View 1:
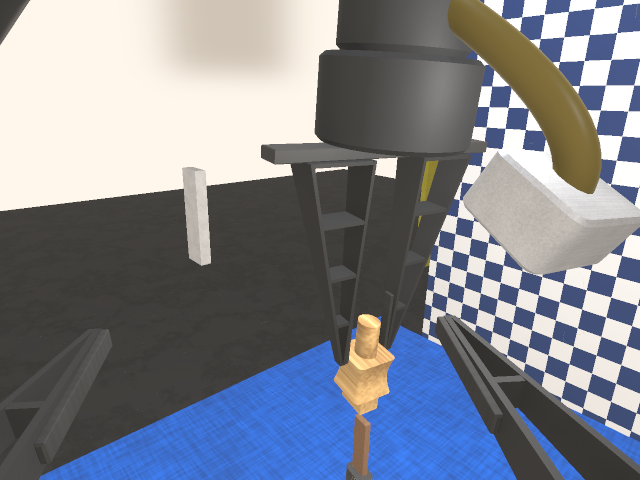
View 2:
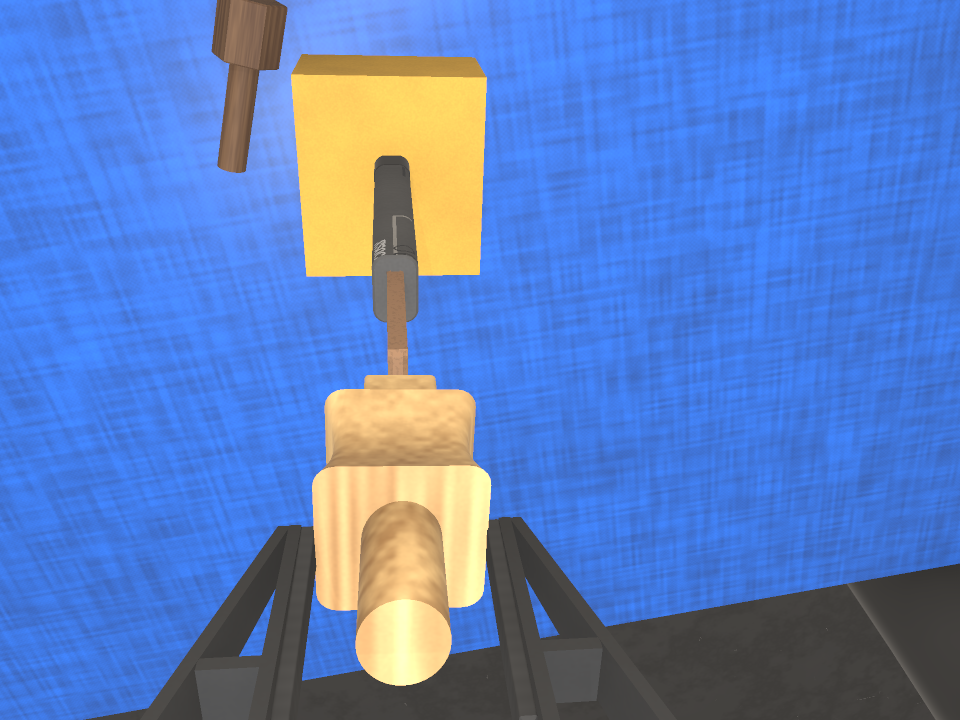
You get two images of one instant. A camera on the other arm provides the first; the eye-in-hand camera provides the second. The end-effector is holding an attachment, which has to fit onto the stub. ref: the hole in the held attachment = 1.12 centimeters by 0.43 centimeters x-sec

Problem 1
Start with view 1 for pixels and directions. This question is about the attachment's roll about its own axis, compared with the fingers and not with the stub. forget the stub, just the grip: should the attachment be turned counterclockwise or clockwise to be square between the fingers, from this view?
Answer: counterclockwise
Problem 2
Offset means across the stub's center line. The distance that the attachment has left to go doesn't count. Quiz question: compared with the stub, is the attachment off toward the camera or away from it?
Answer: Away from it
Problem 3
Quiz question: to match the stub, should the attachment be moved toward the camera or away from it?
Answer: Toward it
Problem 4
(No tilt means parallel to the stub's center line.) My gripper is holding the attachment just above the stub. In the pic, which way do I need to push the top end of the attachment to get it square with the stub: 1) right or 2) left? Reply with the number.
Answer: 2
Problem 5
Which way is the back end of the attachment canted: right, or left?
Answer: It's canted right.
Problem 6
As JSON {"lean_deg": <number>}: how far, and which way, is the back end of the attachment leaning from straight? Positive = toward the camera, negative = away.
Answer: {"lean_deg": 3}
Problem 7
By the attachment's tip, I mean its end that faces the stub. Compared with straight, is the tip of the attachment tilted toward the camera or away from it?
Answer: The tip is tilted 3° away from the camera.
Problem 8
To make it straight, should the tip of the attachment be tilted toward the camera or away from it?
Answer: The tip should be tilted 3° toward the camera.
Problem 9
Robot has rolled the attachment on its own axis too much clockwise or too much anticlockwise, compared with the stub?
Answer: clockwise
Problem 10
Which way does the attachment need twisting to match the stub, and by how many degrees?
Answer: Counterclockwise, 2°
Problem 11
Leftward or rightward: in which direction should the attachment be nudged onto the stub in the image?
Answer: Rightward
